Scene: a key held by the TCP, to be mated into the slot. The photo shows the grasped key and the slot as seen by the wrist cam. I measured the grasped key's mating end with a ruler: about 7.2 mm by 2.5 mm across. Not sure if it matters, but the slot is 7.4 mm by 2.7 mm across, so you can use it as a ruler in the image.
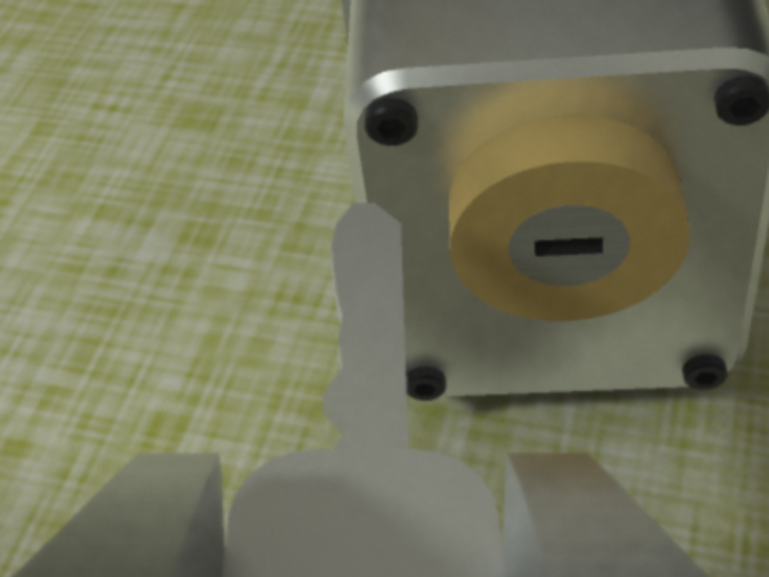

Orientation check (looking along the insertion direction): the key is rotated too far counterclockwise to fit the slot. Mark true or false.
False

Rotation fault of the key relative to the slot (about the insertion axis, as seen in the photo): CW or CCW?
CW

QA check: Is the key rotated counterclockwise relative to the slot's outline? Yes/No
No

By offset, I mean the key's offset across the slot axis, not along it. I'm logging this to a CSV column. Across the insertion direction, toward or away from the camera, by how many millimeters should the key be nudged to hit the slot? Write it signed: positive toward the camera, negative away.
-13.1

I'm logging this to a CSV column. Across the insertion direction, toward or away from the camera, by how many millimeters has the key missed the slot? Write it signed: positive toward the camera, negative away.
13.1

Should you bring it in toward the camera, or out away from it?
Out away from it

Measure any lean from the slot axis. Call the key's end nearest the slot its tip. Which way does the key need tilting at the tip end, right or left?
Right

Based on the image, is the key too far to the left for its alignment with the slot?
Yes

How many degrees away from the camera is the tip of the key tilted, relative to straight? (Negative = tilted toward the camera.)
5°

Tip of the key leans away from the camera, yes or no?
Yes

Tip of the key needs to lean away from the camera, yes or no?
No
